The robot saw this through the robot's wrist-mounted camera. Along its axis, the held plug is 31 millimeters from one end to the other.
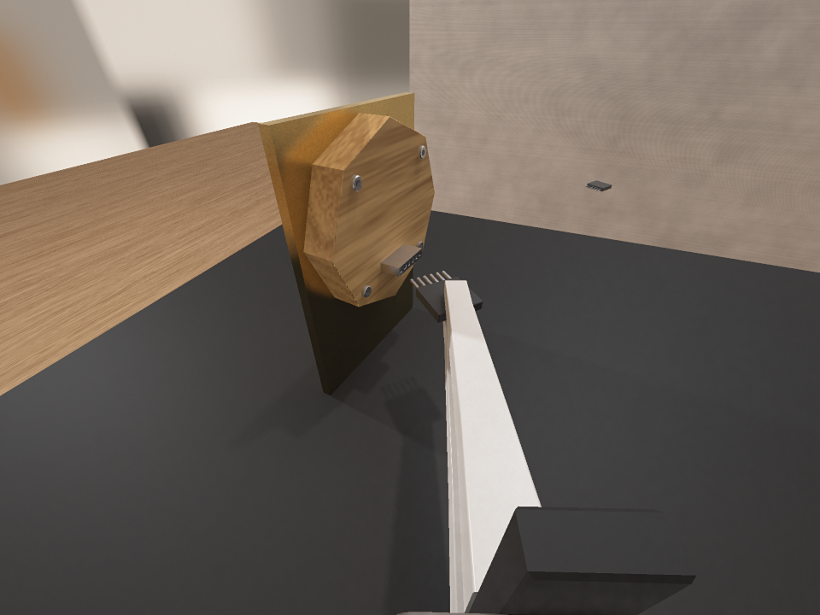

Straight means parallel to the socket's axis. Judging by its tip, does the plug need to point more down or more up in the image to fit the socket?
down
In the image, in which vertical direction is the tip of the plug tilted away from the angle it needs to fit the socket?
Up
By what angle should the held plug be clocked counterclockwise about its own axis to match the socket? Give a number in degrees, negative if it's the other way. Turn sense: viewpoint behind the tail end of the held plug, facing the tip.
0
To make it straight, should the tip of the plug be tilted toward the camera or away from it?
The tip should be tilted 28° toward the camera.
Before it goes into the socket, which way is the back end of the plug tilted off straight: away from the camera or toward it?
The back end is tilted 28° toward the camera.
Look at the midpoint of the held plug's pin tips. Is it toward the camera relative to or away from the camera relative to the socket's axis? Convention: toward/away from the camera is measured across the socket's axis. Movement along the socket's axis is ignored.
away
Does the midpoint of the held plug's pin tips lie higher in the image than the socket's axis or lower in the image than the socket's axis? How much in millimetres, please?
lower, 4.0 mm
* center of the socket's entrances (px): (411, 262)
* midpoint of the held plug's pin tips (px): (427, 275)
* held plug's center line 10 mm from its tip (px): (437, 286)
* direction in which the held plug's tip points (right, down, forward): [-0.44, -0.57, 0.69]
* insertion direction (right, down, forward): [-0.86, -0.31, 0.39]
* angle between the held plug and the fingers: 27°
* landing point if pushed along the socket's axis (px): (412, 271)
